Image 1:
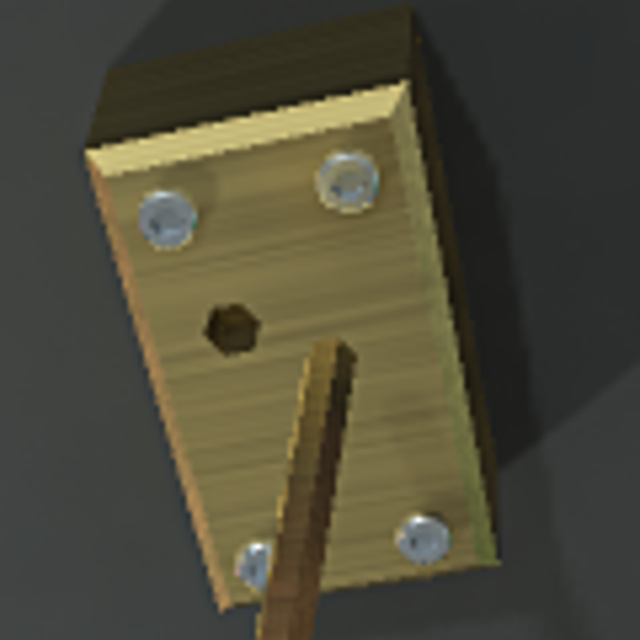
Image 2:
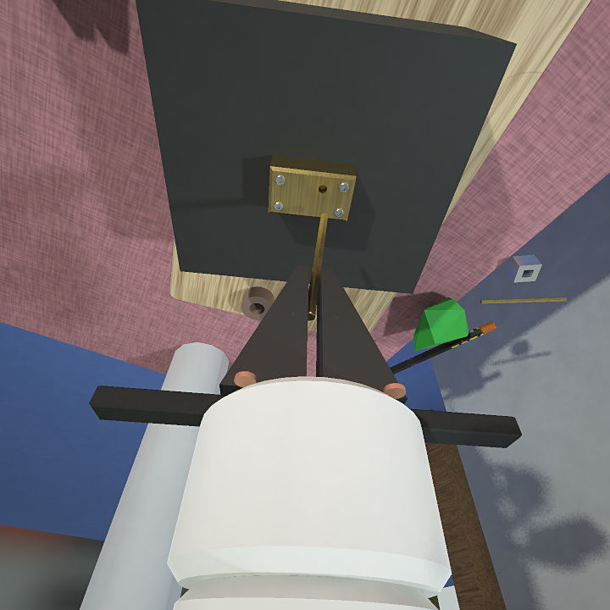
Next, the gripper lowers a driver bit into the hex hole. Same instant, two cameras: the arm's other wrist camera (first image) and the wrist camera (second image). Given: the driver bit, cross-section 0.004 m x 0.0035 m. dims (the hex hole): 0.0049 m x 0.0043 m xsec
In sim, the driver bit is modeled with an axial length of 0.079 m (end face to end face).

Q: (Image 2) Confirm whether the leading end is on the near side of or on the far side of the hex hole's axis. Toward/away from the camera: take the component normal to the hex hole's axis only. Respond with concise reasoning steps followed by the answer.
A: Image 2: leading end at (324, 216), hex hole at (322, 189)
Image 1: leading end at (331, 357), hex hole at (232, 329)
Let g be the gap along the axis, d the offset away from image 2's camera, and s the offset to the right in image 2
s ≈ 0.3 mm
In image 2 it looks 13.1 mm out along the axis: 0.42 g + 0.91 d = 13.1
In image 1 it looks 0.7 mm out along the axis: 0.49 g - 0.47 d - 0.74 s = 0.7
Solving: g = 10.9 mm, d = 9.4 mm
So: far side
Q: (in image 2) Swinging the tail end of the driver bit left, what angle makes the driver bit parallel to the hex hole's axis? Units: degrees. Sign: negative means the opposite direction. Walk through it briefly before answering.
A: Leading end at (324, 216)
50 mm back along its center line: (316, 269)
If it were straight, that would be at (326, 278)
The difference has a component of 9.6 px left
At about 2.52 px/mm, that's 9.6 / 2.52 = 3.8 mm
Its tail end leans asin(3.8 / 50) = 4° that way, so its leading end points right
So: -4
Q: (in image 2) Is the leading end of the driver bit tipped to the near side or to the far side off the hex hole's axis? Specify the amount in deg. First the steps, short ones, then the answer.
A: If it were straight, the driver bit would be seen about 29° from end-on
It's seen about 24° from end-on
Its tail end leans 29 - 24 = 5° to the near side, so its leading end points to the far side
So: 5° to the far side
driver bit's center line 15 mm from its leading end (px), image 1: (310, 483)
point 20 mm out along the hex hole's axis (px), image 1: (210, 465)
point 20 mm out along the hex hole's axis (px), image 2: (323, 207)
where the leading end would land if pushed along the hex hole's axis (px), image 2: (324, 206)
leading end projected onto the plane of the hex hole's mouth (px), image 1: (338, 286)
